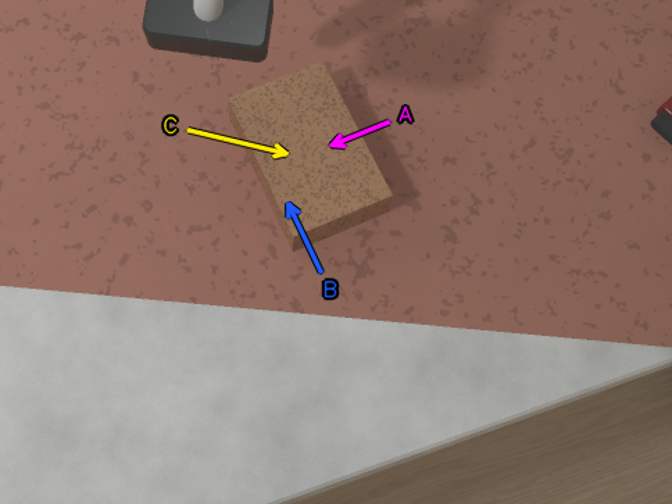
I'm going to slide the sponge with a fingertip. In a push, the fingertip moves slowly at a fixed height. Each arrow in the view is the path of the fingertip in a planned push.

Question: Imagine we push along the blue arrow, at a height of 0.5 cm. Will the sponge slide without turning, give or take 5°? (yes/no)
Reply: no
